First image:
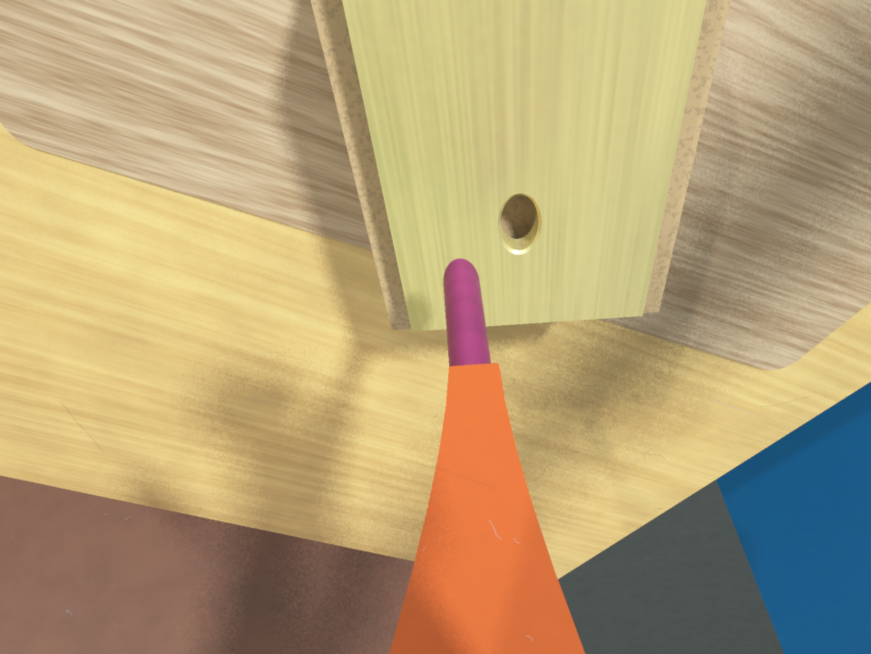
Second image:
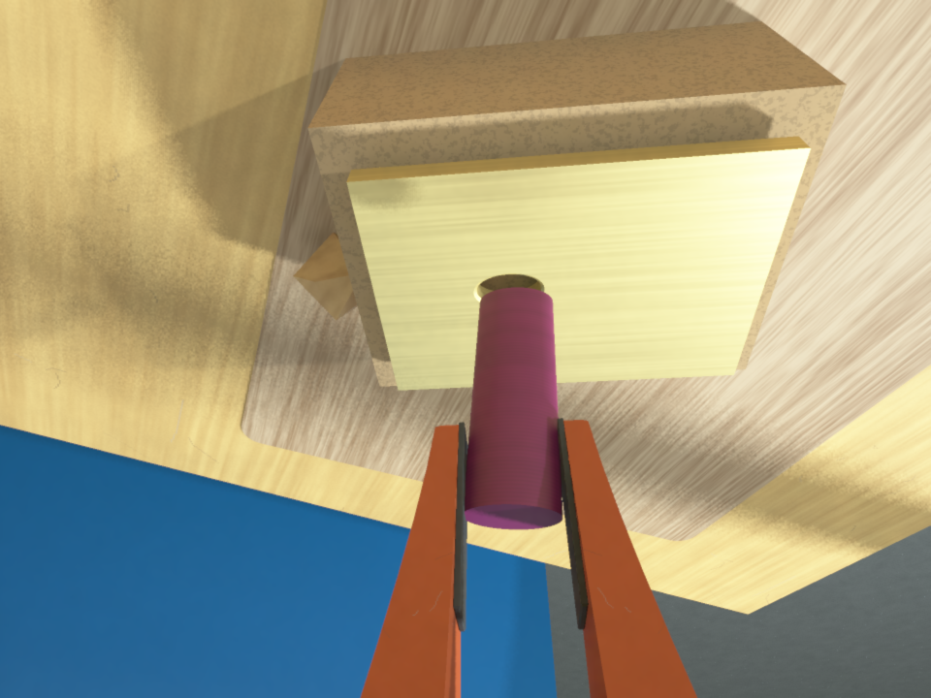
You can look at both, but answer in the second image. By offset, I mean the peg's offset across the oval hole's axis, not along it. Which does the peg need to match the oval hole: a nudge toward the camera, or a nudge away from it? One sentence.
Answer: It needs a nudge away from the camera.

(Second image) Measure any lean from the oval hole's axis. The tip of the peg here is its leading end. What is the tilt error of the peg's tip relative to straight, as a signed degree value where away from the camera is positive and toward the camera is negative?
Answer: -3°

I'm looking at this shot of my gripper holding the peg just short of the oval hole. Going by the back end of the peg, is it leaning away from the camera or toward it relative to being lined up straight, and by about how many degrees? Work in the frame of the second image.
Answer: Away from the camera, 3°

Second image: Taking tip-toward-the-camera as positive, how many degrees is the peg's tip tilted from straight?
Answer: 3 degrees

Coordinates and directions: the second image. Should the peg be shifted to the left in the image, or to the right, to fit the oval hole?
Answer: It should be shifted to the left.

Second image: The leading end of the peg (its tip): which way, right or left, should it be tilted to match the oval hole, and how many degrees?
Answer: Left, 4°
